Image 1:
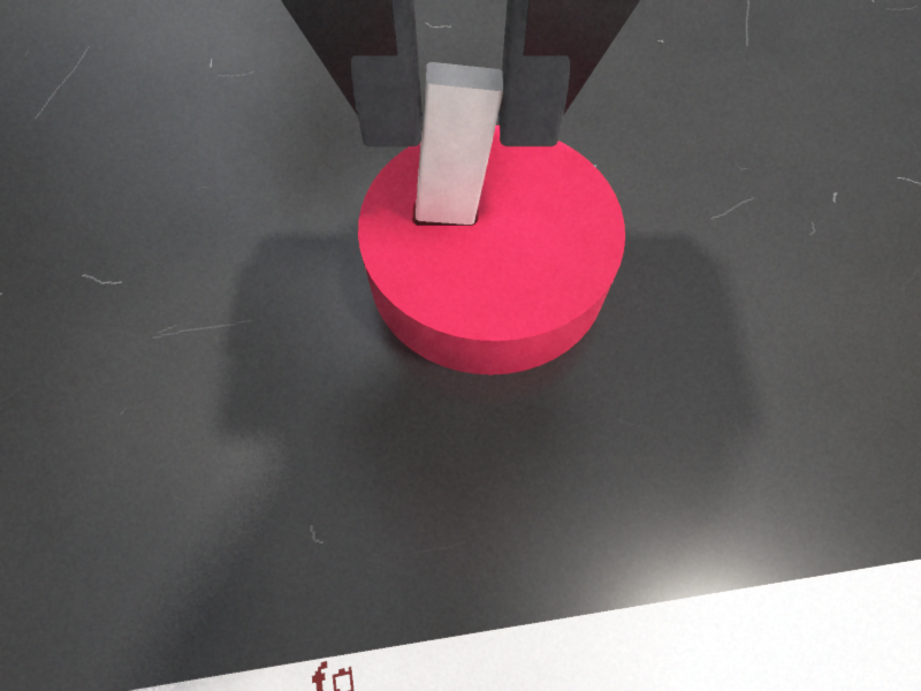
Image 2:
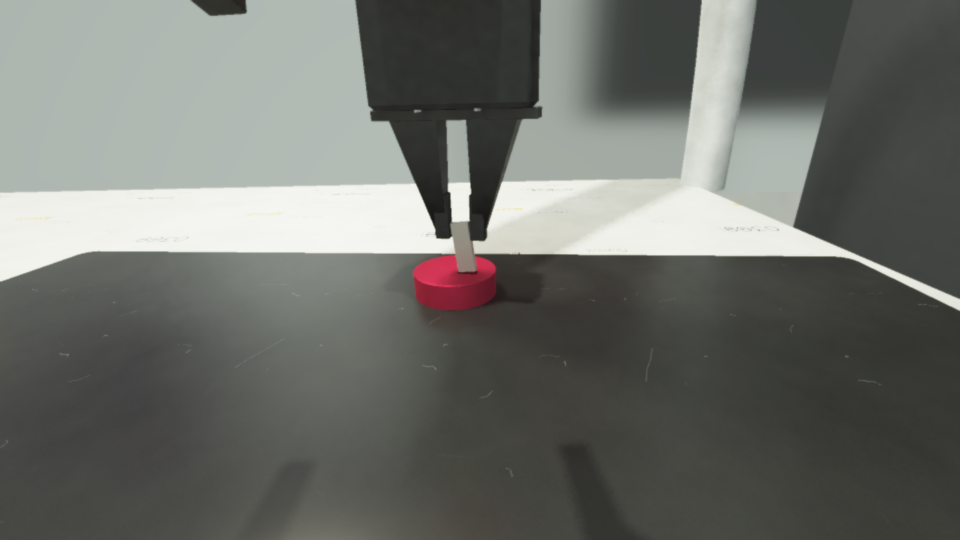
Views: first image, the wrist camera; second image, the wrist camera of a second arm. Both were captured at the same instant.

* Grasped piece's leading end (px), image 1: [445, 213]
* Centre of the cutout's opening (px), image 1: [444, 212]
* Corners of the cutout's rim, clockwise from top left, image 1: [413, 200], [477, 200], [477, 224], [411, 224]
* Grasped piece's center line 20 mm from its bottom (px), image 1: [456, 139]
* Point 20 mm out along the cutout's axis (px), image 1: [442, 139]
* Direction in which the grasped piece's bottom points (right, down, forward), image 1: [-0.12, 0.44, 0.89]
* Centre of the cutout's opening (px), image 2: [467, 271]
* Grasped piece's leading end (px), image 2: [467, 270]
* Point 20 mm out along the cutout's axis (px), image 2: [466, 243]
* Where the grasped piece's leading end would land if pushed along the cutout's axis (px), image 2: [467, 271]
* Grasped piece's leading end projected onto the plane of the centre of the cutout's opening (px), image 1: [445, 215]

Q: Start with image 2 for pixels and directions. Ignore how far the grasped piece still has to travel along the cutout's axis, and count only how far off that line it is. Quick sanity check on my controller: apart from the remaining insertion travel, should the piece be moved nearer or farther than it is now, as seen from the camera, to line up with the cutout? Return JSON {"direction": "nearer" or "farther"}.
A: {"direction": "nearer"}

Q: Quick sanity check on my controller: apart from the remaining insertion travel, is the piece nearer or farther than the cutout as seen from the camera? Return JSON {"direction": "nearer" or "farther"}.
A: {"direction": "farther"}

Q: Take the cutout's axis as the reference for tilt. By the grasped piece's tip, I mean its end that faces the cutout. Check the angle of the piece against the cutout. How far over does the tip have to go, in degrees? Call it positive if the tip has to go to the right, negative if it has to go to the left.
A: -6.6°

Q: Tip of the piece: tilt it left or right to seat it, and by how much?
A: Left by 6.6°

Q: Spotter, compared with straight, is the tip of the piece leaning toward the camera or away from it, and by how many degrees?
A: Toward the camera, 1.9°

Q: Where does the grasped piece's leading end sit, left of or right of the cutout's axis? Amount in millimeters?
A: Right, 0.2 mm

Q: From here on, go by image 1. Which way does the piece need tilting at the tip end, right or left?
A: Right

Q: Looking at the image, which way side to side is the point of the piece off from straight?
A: Left
